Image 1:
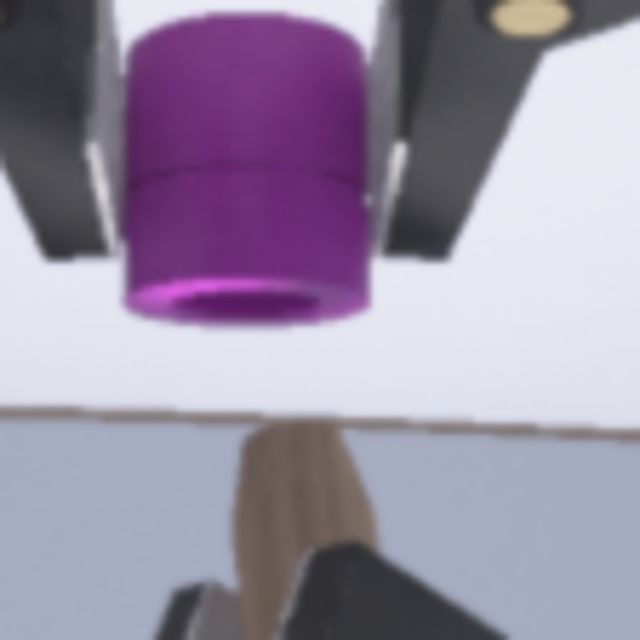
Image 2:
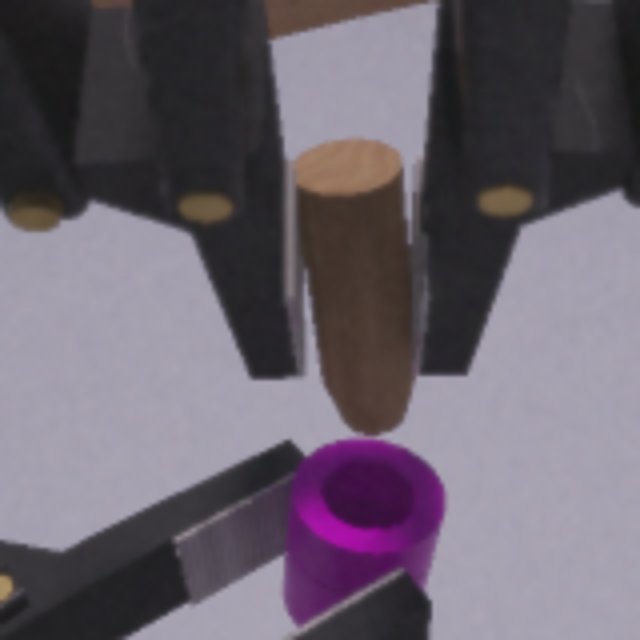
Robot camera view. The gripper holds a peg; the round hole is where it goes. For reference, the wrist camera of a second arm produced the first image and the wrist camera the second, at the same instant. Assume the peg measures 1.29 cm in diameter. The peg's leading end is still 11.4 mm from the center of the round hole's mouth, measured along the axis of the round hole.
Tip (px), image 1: [291, 435]
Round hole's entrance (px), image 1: [246, 305]
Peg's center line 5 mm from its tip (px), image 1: [298, 489]
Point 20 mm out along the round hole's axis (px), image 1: [246, 530]
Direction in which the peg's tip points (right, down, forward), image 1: [-0.12, -0.97, 0.19]
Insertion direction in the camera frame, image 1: [0.00, -1.00, 0.03]
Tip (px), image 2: [374, 413]
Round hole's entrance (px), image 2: [369, 492]
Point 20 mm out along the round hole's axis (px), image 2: [387, 389]
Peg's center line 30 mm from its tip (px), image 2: [353, 232]
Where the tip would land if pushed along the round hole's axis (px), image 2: [364, 470]
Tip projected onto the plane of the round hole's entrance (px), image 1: [290, 310]

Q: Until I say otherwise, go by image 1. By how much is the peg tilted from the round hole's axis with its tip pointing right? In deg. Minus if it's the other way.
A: -7.2

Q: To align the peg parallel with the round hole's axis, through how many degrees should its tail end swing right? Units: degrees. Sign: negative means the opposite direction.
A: -7.2

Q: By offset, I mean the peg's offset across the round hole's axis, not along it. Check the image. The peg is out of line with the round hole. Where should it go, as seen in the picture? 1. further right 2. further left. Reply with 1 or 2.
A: 2

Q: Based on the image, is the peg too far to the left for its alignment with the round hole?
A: No

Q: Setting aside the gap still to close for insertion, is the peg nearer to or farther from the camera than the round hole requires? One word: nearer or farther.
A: farther

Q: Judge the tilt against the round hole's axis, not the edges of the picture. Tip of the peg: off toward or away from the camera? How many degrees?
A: Away, 9.0°

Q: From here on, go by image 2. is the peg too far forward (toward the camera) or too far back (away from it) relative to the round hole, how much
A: too far back, 4.3 mm
